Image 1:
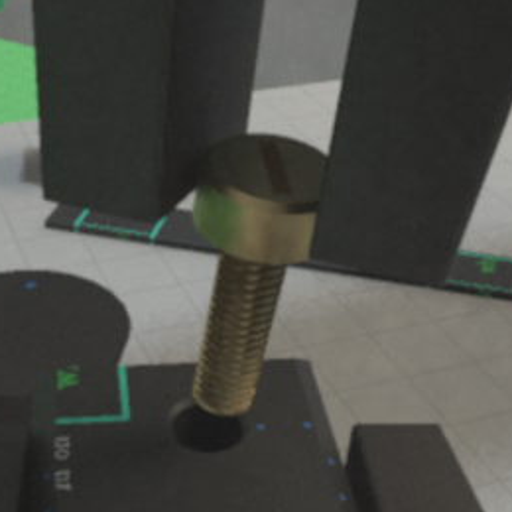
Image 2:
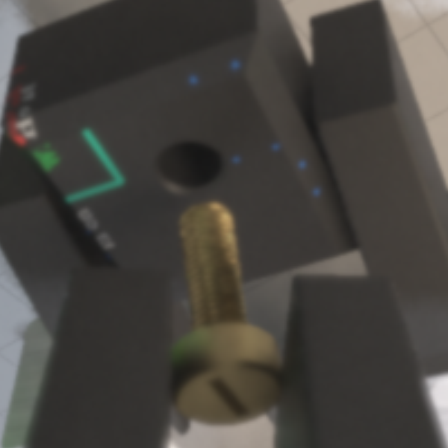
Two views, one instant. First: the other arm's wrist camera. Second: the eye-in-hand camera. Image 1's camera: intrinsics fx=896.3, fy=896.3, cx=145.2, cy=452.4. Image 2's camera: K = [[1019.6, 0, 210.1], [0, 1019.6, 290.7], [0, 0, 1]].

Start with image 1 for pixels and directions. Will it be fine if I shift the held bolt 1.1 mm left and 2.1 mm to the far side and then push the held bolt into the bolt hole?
No. Tilt the held bolt's tail end 6 degrees left, pivoting on its tip. Then make that move, and push it straight in.
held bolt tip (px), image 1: (222, 395)
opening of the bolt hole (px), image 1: (207, 423)
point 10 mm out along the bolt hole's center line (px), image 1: (214, 330)
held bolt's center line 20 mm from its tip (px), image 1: (273, 171)
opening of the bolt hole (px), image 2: (190, 168)
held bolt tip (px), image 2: (205, 220)
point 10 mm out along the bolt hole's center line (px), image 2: (188, 244)
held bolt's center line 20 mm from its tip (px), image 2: (228, 394)
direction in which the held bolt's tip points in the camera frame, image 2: [-0.10, -0.76, 0.64]
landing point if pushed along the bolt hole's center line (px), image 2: (206, 182)
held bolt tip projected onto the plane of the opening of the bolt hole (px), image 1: (218, 441)
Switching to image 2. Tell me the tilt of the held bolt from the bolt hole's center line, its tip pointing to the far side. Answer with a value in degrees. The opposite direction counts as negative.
0
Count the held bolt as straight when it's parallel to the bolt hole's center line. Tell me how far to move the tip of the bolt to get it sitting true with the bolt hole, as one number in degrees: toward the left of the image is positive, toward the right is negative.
-6°
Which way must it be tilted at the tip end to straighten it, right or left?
right
